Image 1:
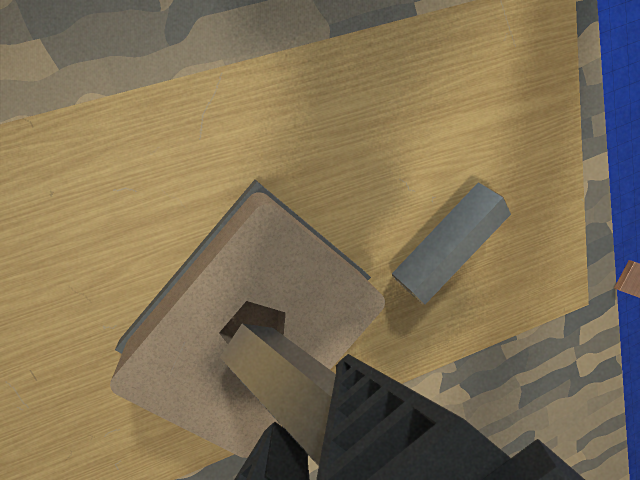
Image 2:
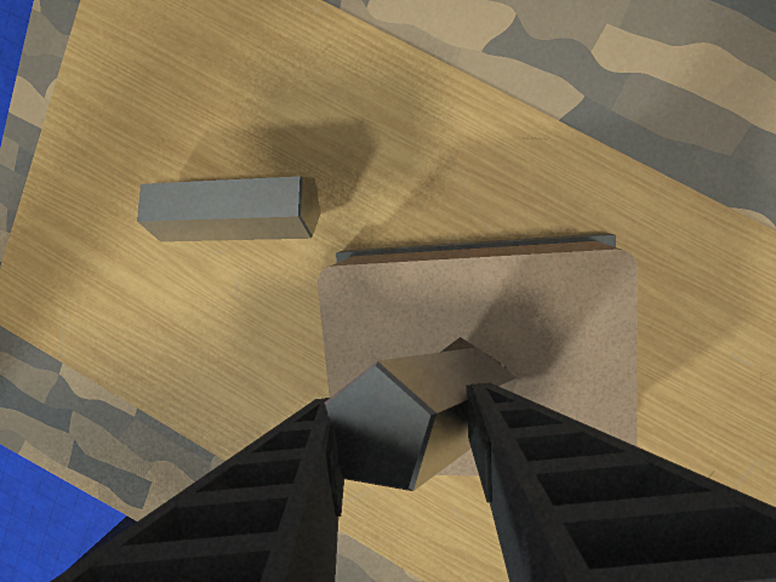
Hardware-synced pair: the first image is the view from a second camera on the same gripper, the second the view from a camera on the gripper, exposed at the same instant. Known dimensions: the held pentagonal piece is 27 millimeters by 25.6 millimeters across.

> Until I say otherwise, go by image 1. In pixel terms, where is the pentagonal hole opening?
[255, 332]

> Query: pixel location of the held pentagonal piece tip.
[249, 349]

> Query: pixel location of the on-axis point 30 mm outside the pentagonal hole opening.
[262, 369]

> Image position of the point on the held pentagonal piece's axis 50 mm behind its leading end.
[312, 407]

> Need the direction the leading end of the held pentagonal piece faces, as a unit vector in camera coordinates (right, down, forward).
[-0.59, -0.19, 0.79]

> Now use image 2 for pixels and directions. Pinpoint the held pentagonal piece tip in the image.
[478, 388]

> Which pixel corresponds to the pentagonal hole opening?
[462, 381]

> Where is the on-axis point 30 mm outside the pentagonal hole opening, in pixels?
[459, 417]

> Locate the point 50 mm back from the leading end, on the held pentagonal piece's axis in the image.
[420, 411]

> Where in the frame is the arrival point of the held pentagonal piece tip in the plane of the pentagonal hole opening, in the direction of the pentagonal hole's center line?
[478, 380]

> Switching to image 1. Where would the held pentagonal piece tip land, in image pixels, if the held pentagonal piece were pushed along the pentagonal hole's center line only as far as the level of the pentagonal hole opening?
[247, 341]

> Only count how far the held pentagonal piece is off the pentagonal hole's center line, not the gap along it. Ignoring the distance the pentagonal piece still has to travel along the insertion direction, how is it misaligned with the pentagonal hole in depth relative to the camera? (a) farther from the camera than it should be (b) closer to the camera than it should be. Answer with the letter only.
a

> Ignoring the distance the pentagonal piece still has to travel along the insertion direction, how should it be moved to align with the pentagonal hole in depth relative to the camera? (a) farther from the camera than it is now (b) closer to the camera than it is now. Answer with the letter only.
b

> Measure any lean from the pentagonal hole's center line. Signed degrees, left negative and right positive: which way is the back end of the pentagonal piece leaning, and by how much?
+22°

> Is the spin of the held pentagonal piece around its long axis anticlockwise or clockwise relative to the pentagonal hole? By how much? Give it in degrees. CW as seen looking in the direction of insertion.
0 degrees
